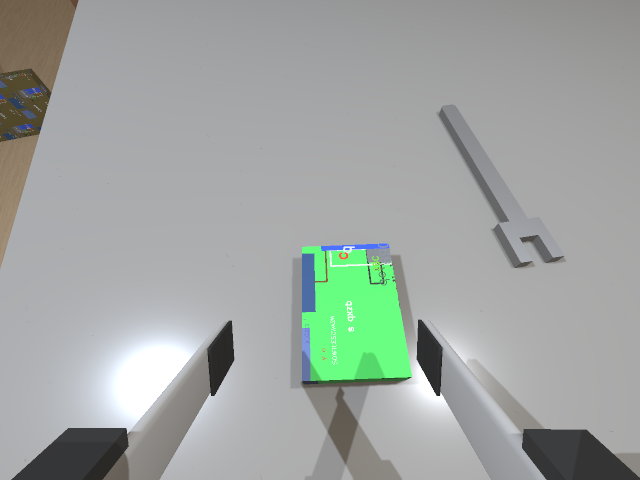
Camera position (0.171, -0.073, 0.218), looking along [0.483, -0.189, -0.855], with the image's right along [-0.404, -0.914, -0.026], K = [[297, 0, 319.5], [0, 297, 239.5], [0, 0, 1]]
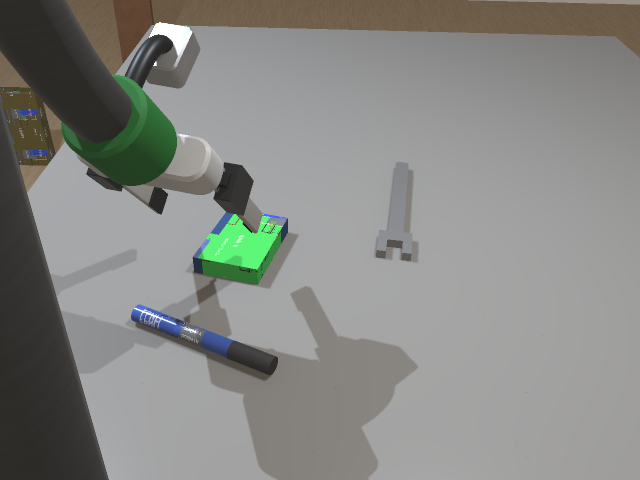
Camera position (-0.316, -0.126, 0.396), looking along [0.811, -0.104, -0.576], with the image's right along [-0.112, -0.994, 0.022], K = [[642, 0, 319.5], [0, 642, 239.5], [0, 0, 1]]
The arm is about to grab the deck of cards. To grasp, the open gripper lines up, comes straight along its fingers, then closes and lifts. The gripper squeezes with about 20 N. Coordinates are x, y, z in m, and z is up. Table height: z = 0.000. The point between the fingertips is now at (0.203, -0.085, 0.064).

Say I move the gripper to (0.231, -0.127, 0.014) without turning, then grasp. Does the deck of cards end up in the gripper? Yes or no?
Yes
